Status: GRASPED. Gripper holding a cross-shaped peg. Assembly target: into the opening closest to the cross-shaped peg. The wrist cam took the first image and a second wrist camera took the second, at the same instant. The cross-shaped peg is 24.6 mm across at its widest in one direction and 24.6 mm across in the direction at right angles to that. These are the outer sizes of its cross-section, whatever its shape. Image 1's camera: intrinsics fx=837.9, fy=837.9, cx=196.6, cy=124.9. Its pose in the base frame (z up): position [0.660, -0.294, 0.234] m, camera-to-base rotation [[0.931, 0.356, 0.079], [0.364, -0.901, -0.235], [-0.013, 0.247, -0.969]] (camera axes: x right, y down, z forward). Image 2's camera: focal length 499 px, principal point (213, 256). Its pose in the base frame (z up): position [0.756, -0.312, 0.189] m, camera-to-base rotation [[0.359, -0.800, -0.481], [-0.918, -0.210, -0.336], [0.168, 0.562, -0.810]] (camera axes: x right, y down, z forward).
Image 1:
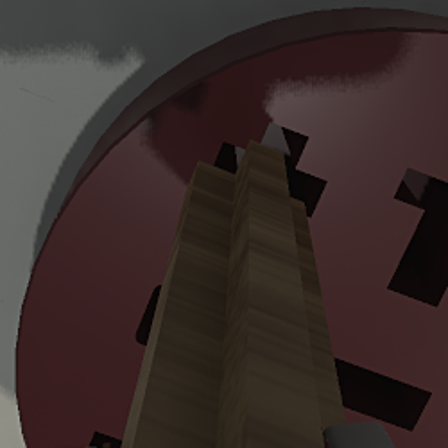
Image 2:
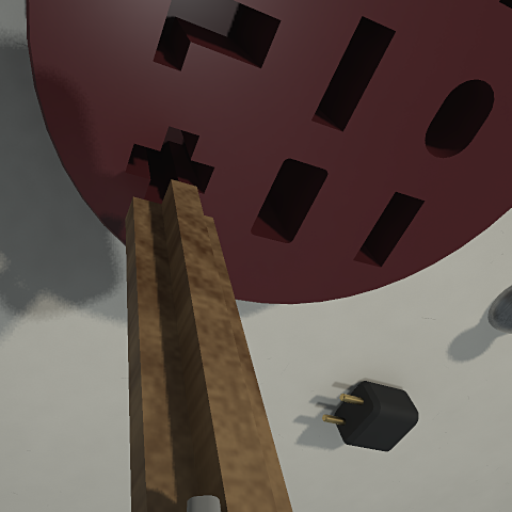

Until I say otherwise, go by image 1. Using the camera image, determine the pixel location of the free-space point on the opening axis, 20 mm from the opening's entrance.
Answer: (274, 208)
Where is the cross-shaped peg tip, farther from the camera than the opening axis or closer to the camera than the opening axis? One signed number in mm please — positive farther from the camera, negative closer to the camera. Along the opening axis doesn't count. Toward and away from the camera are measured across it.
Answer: -3.6
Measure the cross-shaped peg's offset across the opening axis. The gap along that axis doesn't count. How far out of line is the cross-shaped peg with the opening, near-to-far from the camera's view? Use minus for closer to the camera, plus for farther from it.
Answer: -3.6 mm
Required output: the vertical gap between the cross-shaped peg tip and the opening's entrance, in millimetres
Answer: 19.5 mm
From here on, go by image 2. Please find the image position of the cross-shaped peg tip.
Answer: (169, 218)
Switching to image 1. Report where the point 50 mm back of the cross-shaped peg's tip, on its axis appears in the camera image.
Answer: (242, 294)
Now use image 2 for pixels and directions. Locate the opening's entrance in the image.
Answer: (170, 169)
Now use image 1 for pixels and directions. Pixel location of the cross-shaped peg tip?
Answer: (244, 197)
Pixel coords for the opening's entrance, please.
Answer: (267, 180)
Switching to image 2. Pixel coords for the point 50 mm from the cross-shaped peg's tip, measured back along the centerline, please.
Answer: (188, 344)
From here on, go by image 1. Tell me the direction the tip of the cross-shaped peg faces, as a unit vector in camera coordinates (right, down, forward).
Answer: [0.06, -0.23, 0.97]
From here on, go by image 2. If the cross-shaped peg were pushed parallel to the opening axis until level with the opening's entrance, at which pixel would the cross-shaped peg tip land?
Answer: (164, 188)
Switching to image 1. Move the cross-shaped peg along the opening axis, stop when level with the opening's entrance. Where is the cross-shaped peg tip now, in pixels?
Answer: (241, 170)
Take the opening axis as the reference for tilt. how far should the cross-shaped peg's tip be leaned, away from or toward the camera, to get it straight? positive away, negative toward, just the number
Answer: -2°
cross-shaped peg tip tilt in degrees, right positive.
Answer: 3
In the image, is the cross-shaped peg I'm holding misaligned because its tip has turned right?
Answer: Yes
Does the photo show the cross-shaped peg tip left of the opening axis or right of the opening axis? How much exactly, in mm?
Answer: left, 5.8 mm
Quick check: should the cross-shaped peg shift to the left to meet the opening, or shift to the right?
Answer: It should shift to the right.
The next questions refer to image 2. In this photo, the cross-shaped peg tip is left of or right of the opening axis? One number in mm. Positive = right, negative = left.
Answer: -3.3
